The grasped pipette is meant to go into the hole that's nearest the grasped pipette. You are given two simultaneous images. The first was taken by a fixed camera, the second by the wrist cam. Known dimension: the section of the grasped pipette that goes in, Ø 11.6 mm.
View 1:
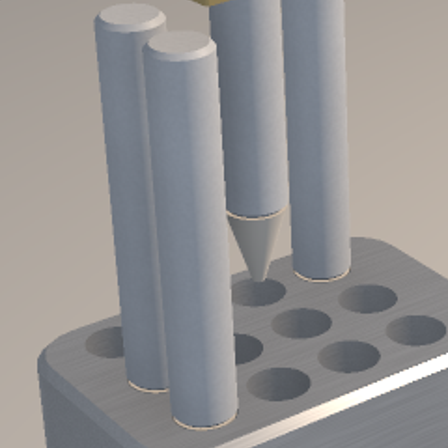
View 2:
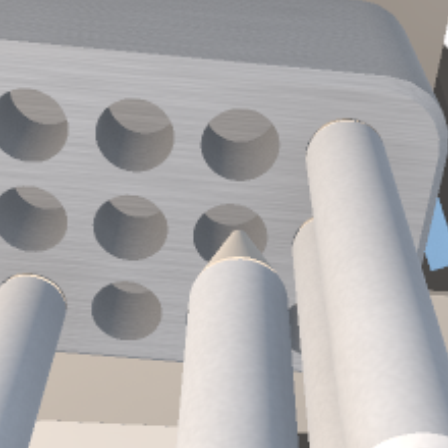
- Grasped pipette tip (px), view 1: [258, 279]
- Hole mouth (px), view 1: [278, 384]
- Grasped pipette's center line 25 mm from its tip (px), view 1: [252, 156]
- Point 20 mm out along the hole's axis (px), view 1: [274, 291]
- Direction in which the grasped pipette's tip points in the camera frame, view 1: [-0.01, 0.88, 0.47]
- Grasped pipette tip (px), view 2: [238, 237]
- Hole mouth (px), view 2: [240, 145]
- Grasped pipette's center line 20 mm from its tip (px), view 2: [238, 318]
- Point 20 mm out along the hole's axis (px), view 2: [240, 205]
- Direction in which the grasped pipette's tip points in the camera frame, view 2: [0.02, -0.52, 0.85]
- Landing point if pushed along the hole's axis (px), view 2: [239, 172]
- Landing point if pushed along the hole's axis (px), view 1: [263, 374]
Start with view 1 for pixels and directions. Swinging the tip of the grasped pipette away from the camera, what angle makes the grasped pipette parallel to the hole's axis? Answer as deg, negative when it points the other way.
0
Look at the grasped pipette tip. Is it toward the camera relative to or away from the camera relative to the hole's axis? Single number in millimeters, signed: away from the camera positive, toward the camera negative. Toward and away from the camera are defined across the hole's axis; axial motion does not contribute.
+3.8
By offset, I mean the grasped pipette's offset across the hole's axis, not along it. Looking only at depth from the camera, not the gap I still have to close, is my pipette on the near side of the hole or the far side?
It's on the far side.
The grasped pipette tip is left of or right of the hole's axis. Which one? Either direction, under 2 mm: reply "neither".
Left
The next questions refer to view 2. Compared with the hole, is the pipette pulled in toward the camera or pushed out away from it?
Pushed out
